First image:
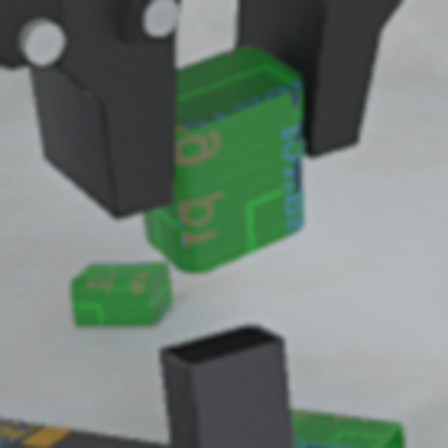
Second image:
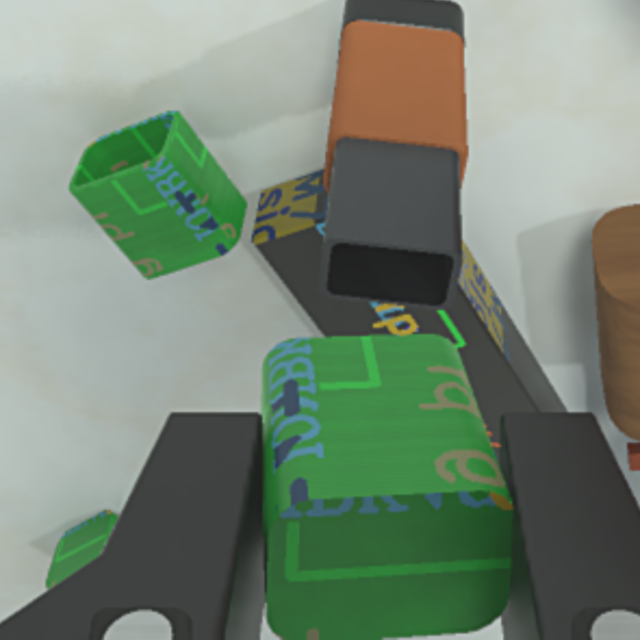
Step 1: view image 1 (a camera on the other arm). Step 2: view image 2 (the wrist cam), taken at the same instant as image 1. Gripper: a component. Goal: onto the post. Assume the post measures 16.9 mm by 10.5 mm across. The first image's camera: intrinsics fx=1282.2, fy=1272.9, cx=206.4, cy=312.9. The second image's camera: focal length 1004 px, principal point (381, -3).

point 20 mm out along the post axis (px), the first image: (207, 214)
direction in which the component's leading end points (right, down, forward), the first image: [0.08, 0.76, 0.64]
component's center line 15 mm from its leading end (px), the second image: (378, 496)
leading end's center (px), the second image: (359, 395)
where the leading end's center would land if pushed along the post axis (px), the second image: (368, 272)
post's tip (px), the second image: (389, 275)
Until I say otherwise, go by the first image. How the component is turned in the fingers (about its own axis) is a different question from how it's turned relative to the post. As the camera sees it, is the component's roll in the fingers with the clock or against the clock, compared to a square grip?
with the clock
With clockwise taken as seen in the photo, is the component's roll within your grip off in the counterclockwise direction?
No
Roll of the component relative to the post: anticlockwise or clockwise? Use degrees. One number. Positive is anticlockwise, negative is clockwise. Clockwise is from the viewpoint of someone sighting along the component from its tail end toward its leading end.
2
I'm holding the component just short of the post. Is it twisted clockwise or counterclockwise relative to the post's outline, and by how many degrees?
Counterclockwise, 2 degrees.
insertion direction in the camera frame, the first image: [0.10, 0.94, 0.33]
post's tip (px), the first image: (221, 344)
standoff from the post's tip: 17.2 mm
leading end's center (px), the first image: (225, 229)
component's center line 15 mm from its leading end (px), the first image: (217, 141)
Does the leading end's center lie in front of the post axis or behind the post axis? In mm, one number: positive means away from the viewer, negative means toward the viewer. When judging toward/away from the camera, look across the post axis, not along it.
1.1
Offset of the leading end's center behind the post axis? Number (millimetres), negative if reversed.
1.1
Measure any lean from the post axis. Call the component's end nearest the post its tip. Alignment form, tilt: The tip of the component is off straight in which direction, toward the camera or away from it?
The tip is off straight by 21° away from the camera.
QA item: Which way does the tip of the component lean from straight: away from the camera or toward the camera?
The tip leans 21° away from the camera.
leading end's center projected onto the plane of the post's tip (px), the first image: (236, 340)
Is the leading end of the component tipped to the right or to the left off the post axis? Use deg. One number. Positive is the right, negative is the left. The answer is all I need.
-1
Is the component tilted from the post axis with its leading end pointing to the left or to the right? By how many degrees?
1° left
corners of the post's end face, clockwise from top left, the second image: (323, 236), (464, 252), (452, 311), (317, 296)
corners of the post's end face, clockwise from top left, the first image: (154, 349), (253, 321), (289, 339), (186, 369)
